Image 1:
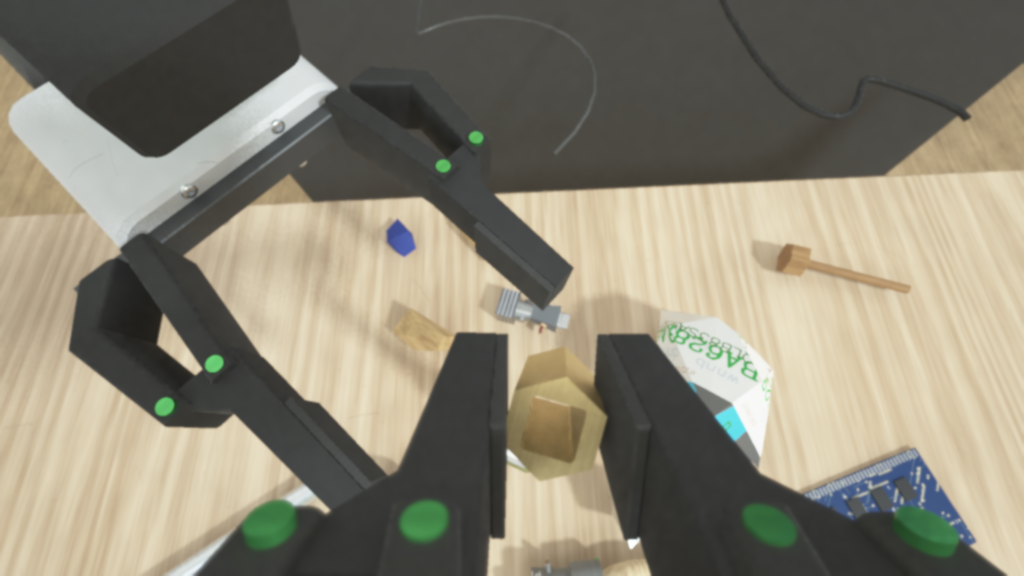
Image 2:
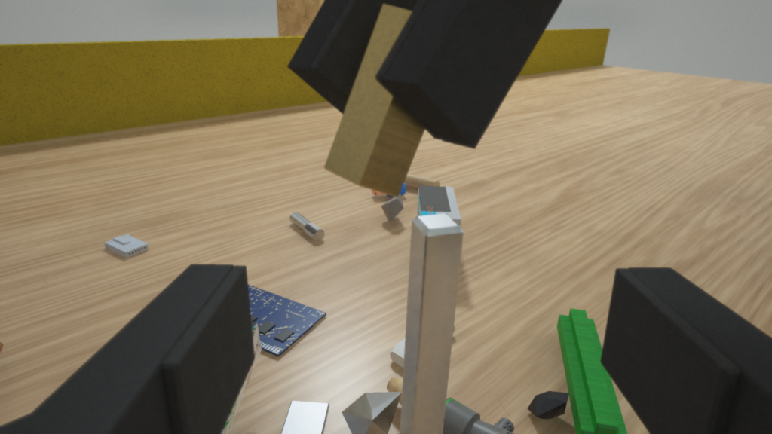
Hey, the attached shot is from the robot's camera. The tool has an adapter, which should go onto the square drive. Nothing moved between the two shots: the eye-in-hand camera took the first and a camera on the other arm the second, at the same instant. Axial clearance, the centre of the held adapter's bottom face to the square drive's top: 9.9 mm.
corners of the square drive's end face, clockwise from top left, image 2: x=415, y=215, x=446, y=212, x=460, y=226, x=428, y=229
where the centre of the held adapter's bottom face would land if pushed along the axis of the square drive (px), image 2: x=362, y=221
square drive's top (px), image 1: x=516, y=443
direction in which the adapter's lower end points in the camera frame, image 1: [0.11, -0.03, 0.99]
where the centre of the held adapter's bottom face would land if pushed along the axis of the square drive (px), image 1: x=553, y=388
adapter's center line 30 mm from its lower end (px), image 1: x=553, y=421

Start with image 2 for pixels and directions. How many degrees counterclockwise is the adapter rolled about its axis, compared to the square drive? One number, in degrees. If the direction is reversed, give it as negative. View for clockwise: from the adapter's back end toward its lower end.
8
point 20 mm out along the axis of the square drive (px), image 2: x=444, y=136
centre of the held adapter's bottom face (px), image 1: x=555, y=382

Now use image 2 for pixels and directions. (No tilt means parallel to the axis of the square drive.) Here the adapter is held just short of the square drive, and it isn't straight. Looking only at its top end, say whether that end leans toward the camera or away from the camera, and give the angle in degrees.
Away from the camera, 13°
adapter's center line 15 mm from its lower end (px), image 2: x=387, y=115
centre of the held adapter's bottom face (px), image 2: x=362, y=180

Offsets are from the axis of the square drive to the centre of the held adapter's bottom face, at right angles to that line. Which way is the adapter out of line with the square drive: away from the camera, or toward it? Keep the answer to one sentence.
It is out of line toward the camera.

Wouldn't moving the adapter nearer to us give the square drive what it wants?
No
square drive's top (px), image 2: x=437, y=220

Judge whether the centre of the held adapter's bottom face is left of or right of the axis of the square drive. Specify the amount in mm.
left, 17.3 mm

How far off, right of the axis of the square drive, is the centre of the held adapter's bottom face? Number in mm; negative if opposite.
-17.3
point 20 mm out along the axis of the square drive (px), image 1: x=513, y=439
